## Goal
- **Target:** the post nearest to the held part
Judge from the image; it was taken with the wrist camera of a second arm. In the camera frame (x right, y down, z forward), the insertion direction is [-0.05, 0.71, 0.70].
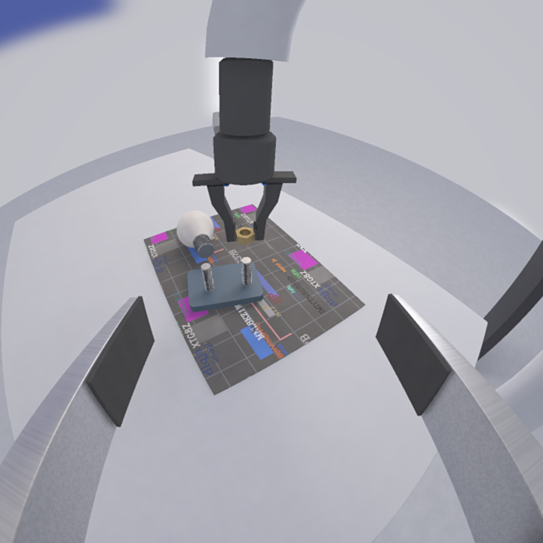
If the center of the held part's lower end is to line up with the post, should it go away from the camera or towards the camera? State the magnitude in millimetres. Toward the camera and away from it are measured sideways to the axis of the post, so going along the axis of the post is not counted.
1.0 mm towards
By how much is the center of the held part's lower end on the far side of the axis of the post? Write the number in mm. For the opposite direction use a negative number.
1.0
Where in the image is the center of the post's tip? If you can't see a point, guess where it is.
(246, 260)
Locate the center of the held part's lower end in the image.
(245, 239)
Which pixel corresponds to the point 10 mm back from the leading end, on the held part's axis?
(245, 232)
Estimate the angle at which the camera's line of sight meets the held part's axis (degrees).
52.6
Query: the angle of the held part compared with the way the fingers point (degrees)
0.0
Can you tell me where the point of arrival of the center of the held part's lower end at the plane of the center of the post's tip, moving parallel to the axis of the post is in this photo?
(245, 259)
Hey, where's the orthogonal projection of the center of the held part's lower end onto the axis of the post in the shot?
(245, 240)
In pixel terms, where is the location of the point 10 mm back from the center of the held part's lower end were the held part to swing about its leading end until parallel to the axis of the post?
(245, 232)
